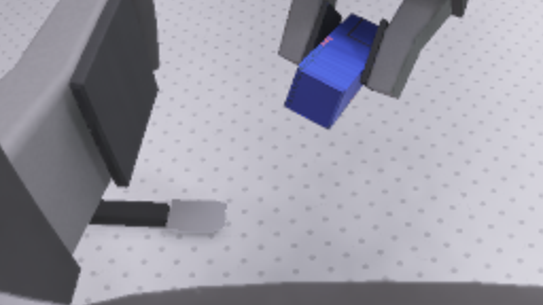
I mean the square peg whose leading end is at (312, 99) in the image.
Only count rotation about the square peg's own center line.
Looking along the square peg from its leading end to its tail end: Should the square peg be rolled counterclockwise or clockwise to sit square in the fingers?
Counterclockwise
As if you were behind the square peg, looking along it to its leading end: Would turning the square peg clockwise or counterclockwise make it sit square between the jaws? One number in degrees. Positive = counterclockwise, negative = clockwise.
-9
